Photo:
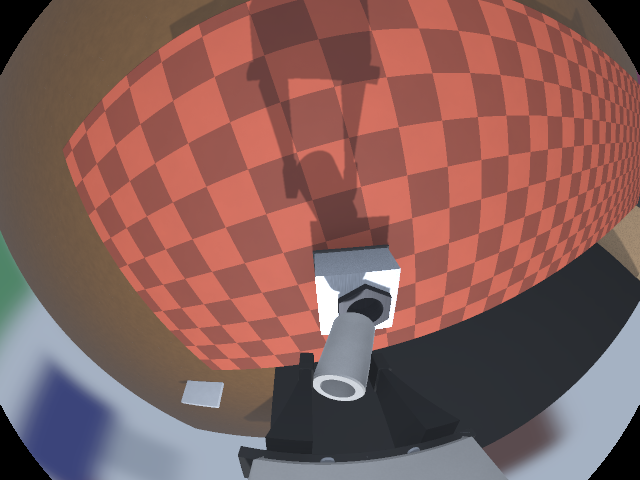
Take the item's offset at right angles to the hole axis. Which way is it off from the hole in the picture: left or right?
Left
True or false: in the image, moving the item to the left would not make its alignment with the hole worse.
False
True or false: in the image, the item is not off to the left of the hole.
False
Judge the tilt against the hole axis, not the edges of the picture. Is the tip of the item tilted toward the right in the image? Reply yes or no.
yes
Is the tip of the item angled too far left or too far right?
Too far right
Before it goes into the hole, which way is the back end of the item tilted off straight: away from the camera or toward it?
The back end is tilted 7° toward the camera.
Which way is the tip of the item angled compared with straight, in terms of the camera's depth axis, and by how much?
Away from the camera, 7°
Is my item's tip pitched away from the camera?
Yes.
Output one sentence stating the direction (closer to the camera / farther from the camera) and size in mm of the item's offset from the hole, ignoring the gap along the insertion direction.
The item is 13.3 mm closer to the camera.
